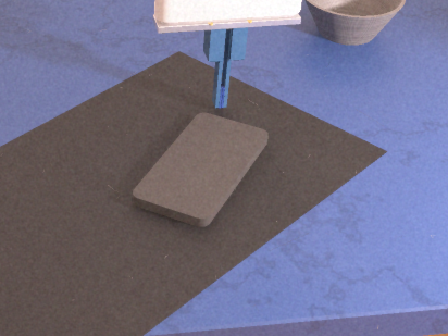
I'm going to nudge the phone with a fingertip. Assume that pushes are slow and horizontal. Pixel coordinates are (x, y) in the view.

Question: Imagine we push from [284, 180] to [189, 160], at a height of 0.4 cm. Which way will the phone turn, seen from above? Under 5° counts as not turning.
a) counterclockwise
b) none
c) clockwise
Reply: a
